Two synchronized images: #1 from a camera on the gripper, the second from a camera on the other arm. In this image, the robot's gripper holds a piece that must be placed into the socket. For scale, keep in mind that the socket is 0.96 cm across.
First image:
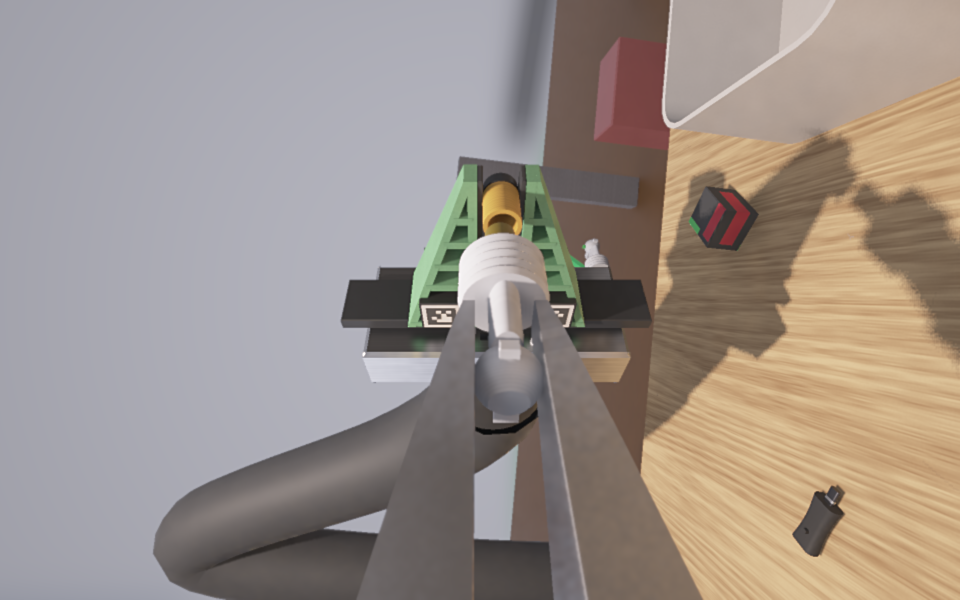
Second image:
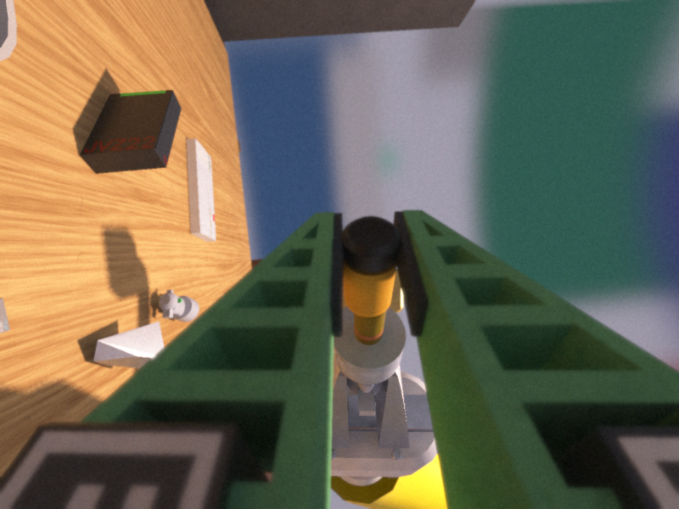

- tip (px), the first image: (500, 234)
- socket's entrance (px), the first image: (502, 226)
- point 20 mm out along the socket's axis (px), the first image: (505, 267)
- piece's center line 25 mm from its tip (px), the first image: (503, 290)
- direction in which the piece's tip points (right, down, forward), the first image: [0.00, -0.69, 0.72]
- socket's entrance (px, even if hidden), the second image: (367, 296)
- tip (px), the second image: (370, 305)
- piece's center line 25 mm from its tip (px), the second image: (367, 344)
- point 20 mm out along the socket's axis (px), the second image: (365, 332)
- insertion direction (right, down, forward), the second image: [-0.05, -0.68, -0.74]
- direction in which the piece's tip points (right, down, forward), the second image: [-0.05, -0.68, -0.74]
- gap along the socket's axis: 6.1 mm
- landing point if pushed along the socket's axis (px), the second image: (371, 292)
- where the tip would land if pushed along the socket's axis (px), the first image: (499, 222)
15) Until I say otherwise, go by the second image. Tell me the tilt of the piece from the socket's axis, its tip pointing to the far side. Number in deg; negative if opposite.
0
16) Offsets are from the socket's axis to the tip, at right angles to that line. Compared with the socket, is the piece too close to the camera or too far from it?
Too far
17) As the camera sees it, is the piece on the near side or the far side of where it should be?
the far side
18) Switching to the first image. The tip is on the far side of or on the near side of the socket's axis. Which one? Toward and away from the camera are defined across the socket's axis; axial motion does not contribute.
near side
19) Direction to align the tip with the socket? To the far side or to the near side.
far side
